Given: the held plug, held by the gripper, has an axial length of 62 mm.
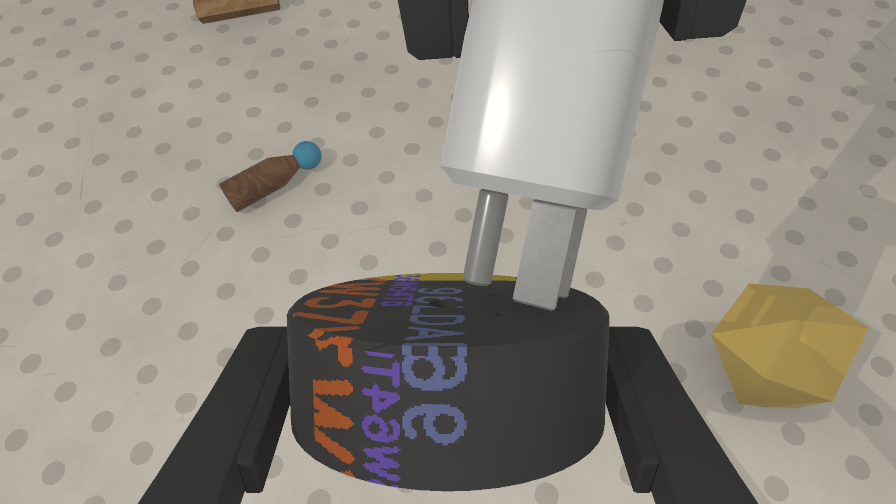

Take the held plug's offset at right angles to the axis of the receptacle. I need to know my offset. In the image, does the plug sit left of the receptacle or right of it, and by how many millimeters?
Right of it, 4.5 mm
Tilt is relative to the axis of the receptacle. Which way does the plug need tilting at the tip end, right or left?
Right
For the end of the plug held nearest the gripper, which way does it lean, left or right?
right
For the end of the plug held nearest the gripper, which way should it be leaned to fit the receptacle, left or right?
left
